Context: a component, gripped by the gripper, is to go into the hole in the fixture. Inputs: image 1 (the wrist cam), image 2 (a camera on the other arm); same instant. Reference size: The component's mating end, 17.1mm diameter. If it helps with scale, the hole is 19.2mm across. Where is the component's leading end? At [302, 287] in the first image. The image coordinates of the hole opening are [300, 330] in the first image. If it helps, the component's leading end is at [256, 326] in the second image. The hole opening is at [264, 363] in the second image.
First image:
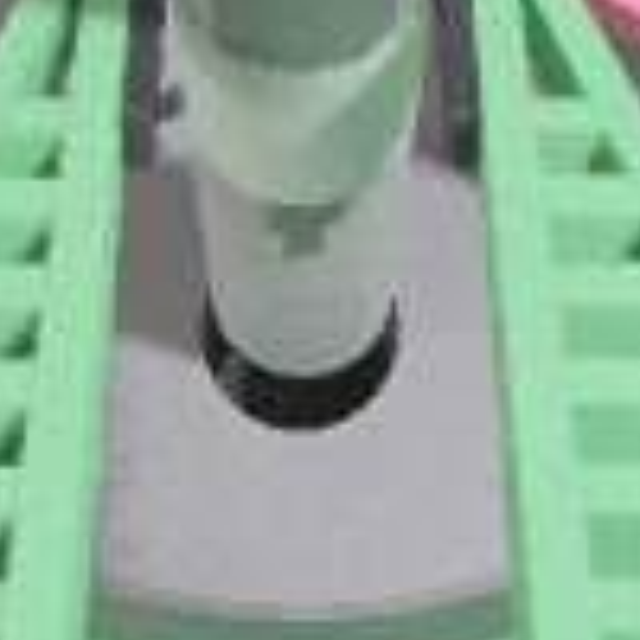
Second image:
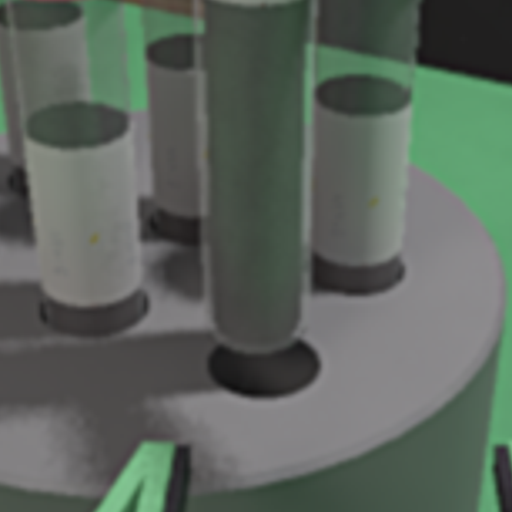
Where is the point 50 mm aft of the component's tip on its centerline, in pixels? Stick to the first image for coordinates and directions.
[301, 127]
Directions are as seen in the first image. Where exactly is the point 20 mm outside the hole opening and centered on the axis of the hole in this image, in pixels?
[300, 278]
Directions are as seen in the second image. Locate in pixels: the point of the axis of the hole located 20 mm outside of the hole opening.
[264, 262]
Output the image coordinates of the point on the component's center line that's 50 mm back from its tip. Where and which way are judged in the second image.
[255, 40]
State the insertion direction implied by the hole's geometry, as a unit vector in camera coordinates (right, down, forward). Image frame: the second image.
[-0.05, 0.81, 0.59]
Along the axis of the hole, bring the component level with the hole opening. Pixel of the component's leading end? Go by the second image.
[257, 355]
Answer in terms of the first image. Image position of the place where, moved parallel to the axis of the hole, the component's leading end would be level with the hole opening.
[302, 302]
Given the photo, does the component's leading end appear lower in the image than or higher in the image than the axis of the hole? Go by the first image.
Higher
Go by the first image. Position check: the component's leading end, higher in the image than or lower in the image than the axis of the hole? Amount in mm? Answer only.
Higher, 3 mm
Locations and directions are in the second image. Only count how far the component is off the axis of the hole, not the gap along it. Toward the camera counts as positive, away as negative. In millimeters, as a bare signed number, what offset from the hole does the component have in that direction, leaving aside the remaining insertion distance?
-2
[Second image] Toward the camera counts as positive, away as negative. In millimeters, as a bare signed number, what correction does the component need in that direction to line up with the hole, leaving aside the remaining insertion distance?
2
